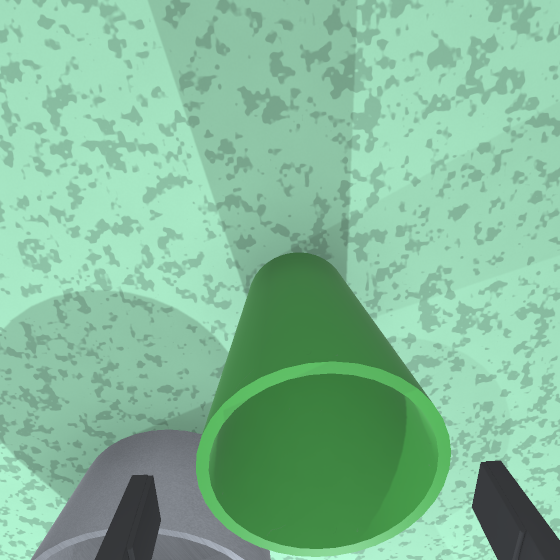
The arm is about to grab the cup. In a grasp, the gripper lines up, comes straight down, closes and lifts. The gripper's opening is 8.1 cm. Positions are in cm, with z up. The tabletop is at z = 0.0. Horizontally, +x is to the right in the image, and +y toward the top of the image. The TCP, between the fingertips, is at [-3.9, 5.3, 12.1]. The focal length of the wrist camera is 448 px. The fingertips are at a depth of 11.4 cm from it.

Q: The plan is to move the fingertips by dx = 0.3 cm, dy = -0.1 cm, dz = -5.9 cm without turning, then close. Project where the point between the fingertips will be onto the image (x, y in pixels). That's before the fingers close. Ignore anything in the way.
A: [308, 365]

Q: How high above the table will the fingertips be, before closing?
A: 6.3 cm

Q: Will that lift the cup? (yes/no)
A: yes
